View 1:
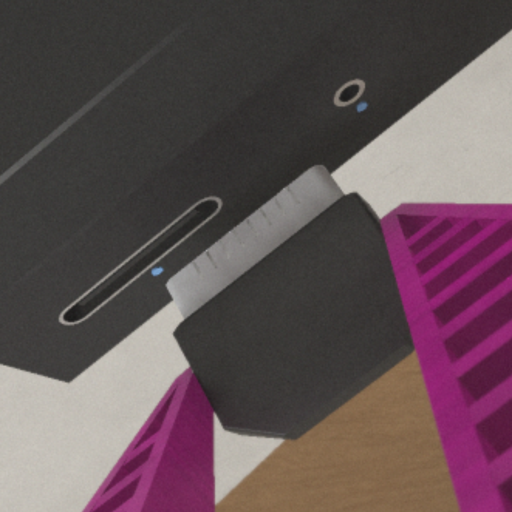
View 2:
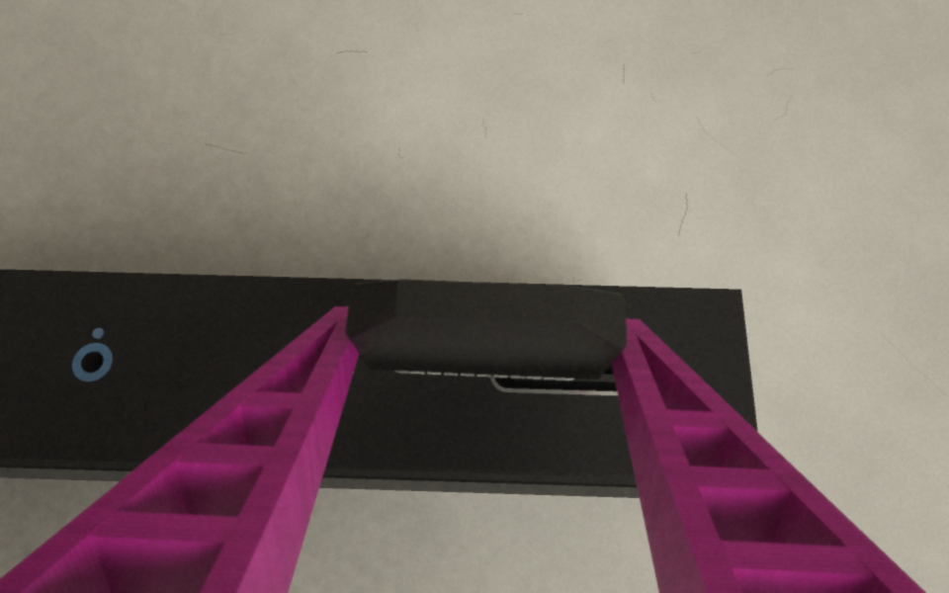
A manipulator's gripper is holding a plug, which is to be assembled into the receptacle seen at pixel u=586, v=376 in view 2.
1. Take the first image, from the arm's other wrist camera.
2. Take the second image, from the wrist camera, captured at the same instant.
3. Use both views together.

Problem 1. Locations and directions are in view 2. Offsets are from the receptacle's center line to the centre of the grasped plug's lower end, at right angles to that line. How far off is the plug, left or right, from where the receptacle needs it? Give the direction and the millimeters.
18.7 mm left
